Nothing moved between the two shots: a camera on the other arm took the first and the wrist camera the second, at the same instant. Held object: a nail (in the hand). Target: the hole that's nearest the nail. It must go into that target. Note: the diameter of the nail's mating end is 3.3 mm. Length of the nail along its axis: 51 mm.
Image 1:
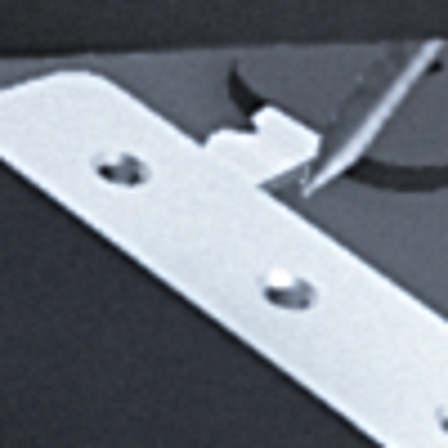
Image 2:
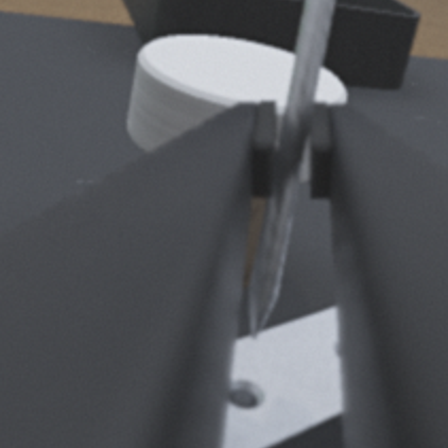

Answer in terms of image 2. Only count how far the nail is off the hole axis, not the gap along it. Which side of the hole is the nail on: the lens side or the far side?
the lens side
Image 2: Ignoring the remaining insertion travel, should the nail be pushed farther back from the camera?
Yes.
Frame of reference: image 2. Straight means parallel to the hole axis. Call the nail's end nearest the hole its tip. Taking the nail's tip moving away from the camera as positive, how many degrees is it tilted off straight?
-20°
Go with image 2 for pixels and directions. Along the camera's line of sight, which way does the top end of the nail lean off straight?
Away from the camera
